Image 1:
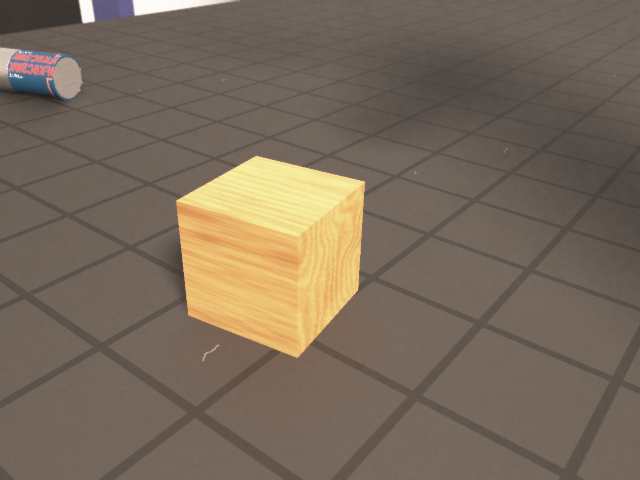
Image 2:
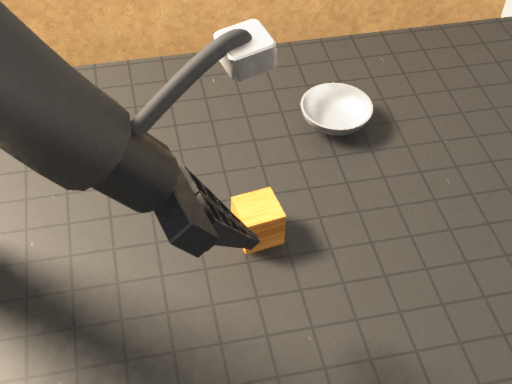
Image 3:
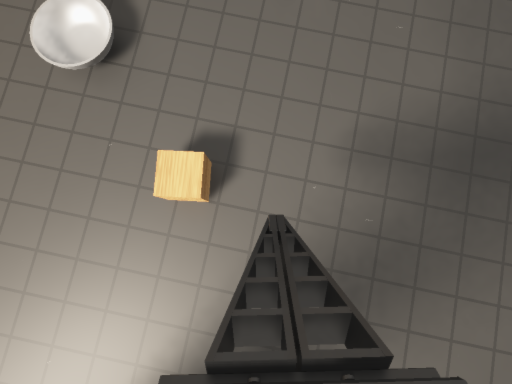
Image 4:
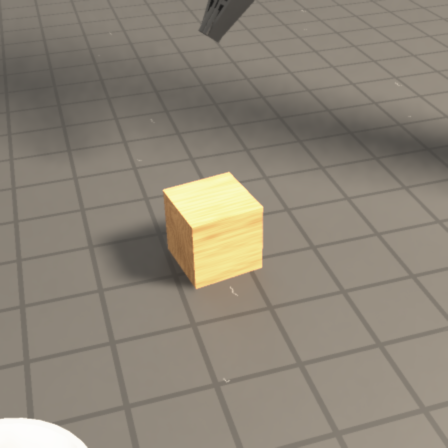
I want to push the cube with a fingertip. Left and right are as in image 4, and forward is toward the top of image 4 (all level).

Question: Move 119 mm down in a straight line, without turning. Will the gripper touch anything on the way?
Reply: Yes
